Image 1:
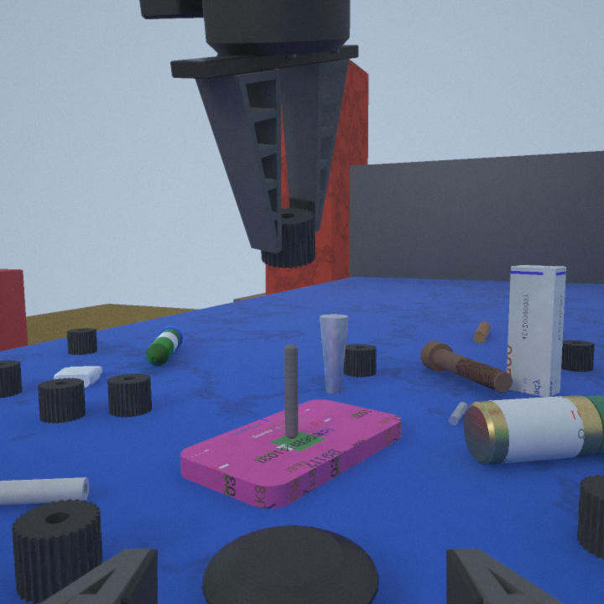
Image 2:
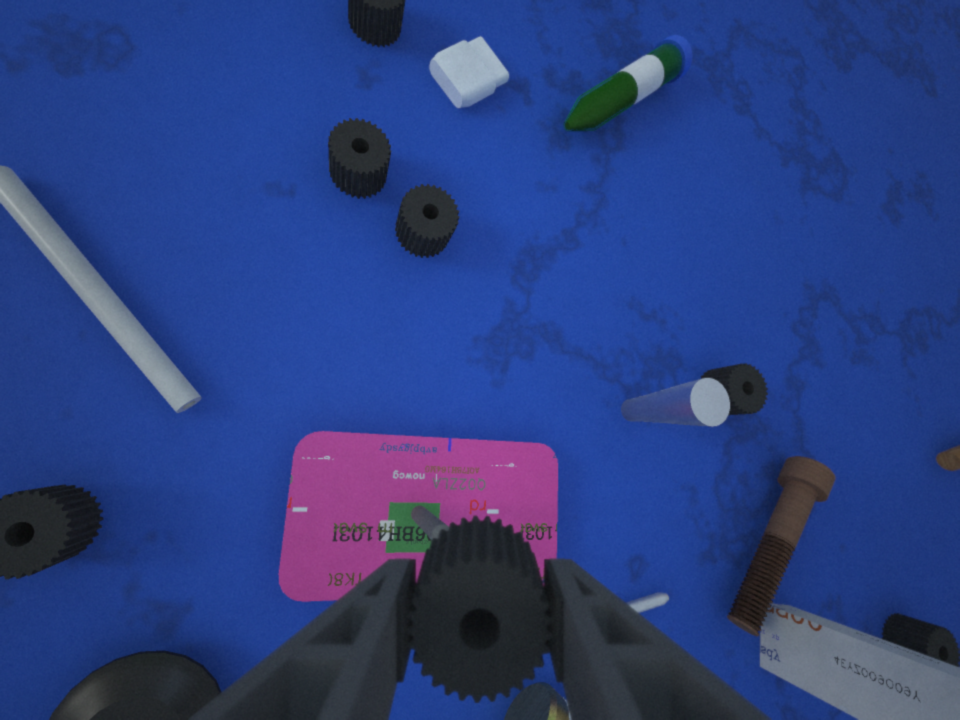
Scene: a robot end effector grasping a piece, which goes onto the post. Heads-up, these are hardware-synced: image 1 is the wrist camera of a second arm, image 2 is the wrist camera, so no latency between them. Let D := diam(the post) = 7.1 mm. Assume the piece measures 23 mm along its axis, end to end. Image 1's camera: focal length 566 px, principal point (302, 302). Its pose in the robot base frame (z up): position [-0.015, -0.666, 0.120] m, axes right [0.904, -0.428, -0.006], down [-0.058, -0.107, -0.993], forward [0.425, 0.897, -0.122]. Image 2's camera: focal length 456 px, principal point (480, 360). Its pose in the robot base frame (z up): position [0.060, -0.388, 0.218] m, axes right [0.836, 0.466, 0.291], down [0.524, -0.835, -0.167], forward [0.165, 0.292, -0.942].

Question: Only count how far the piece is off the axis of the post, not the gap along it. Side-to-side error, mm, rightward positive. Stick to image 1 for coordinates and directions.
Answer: -0.8 mm
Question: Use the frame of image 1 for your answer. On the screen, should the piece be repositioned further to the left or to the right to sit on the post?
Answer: It should be repositioned further to the right.
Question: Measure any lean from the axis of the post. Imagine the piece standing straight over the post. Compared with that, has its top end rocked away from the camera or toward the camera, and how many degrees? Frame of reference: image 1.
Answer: Toward the camera, 20 degrees.
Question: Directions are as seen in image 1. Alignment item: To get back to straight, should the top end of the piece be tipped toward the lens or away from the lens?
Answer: The top end should be tipped 20° away from the lens.
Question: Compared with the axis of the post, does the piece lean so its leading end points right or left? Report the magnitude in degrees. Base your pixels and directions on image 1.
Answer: 2° right
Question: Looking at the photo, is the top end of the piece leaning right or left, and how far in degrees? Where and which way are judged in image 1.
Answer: Left, 2°
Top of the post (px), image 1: (290, 344)
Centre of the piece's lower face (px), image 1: (288, 257)
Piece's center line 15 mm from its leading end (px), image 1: (287, 230)
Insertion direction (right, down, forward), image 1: [0.01, 0.99, 0.12]
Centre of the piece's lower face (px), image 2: (479, 573)
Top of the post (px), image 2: (443, 536)
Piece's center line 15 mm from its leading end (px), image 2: (479, 607)
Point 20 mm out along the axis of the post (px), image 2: (457, 549)
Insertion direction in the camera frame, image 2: [-0.29, 0.17, 0.94]
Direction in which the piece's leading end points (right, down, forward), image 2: [0.00, 0.00, 1.00]
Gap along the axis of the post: 45.9 mm
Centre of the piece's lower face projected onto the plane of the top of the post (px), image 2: (439, 535)
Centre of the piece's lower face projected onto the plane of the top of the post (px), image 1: (289, 345)
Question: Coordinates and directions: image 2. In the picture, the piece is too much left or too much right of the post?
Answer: Too much left
